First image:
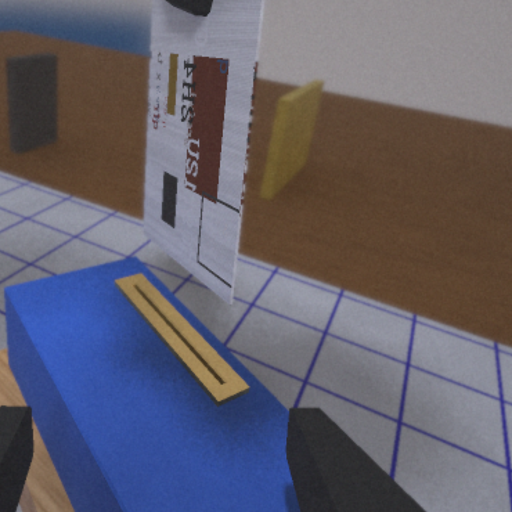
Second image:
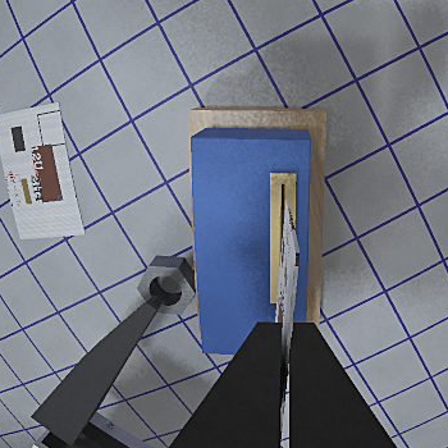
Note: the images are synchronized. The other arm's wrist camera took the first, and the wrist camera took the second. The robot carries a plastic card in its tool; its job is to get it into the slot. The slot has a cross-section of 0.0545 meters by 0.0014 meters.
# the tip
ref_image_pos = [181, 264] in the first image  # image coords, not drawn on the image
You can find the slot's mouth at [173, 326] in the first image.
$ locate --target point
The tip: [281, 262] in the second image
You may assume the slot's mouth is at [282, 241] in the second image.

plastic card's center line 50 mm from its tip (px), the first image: [192, 100]
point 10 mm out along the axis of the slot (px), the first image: [176, 302]
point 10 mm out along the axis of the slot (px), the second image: [282, 249]
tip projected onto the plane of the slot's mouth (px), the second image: [282, 241]
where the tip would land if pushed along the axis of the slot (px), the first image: [173, 326]

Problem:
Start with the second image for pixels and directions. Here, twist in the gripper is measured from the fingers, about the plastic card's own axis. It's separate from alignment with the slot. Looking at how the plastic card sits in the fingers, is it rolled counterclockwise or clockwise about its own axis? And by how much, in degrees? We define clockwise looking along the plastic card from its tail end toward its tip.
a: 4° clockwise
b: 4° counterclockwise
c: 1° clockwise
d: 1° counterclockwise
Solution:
a

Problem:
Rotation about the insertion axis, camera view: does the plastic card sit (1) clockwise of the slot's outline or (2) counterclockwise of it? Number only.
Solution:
1

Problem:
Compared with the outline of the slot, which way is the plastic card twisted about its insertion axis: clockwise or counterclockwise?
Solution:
It's twisted clockwise.

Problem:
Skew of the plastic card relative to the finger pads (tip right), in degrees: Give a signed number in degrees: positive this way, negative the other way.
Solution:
-2

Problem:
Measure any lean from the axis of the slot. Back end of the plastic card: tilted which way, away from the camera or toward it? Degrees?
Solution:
Toward the camera, 7°

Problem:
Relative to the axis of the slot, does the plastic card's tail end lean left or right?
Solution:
right

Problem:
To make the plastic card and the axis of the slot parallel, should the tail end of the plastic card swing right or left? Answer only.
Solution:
left
